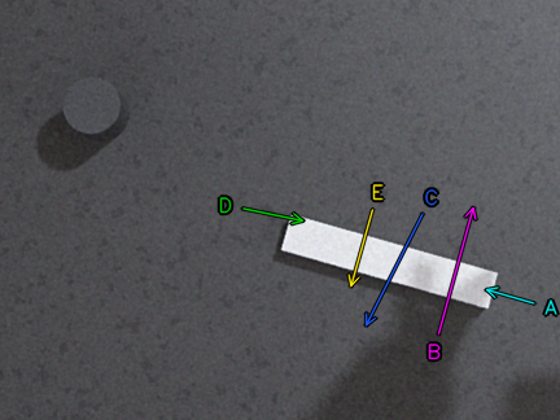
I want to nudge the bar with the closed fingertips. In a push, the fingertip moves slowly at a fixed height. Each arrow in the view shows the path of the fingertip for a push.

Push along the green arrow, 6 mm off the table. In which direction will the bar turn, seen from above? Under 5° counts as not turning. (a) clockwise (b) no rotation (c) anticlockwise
b
